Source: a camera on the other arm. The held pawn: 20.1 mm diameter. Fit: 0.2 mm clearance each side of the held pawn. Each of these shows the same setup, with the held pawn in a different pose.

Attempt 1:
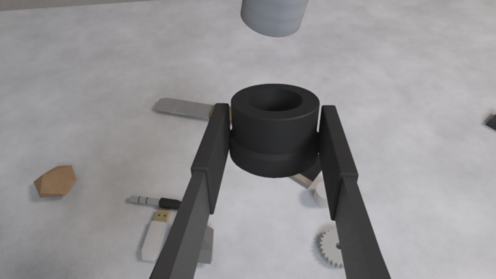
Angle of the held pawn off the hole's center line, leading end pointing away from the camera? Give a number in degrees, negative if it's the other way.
21

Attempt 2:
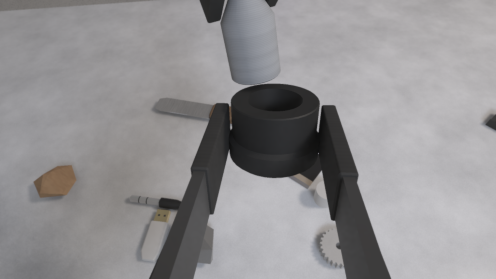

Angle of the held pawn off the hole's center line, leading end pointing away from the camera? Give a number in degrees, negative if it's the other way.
4

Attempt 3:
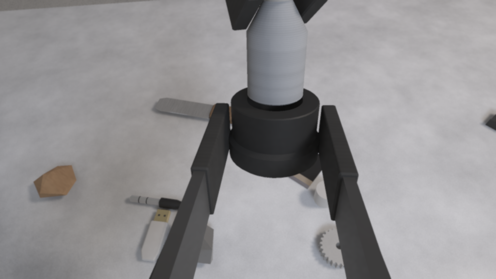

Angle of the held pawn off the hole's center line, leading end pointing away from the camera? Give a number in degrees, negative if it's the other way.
0

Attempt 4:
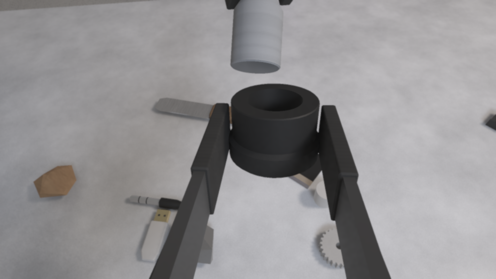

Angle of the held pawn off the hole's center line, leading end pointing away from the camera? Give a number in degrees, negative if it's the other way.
-33

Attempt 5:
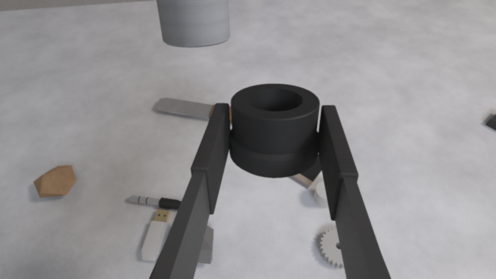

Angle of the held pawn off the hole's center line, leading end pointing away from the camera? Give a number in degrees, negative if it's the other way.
0

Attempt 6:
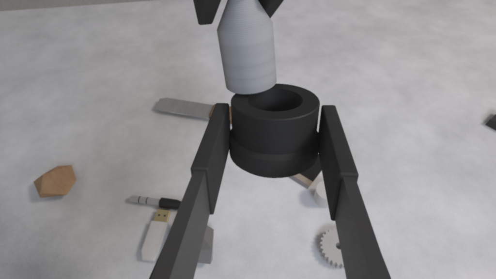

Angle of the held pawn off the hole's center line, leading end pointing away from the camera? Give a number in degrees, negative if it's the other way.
2
